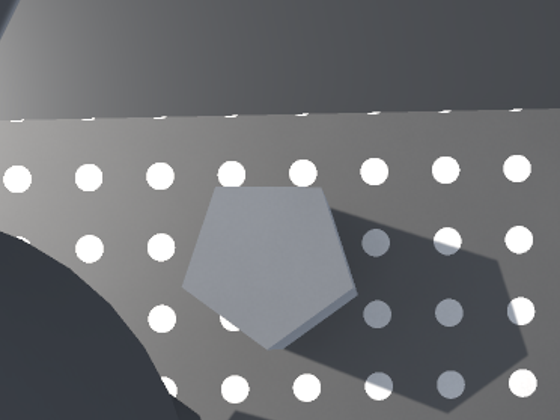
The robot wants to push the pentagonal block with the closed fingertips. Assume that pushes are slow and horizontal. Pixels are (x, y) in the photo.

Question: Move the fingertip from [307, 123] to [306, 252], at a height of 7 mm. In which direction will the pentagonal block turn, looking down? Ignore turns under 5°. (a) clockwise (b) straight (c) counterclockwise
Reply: a
